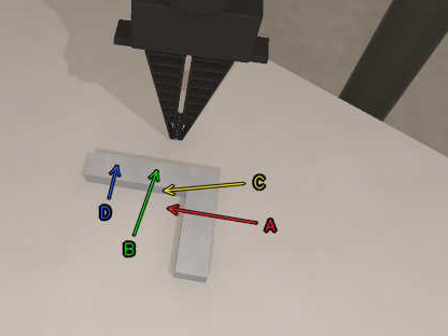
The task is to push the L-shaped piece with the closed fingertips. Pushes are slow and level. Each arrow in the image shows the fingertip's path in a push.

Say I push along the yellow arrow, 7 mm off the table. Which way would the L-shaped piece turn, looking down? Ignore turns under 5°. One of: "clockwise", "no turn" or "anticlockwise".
anticlockwise
